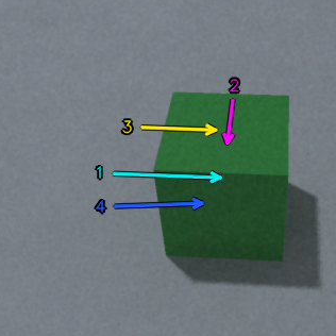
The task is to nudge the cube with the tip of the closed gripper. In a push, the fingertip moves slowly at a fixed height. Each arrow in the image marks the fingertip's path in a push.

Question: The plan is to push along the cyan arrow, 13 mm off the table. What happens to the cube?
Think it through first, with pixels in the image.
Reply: The push goes from [114, 173] to [220, 177].
In the image, it goes mostly right.
The center of mass is at [227, 175]. Projected to the push's height, it's at [227, 198].
The push's line passes above the center of mass.
Pushing right, above the center of mass, turns it clockwise.
Answer: It slides, and turns clockwise by about 30° (seen from above).
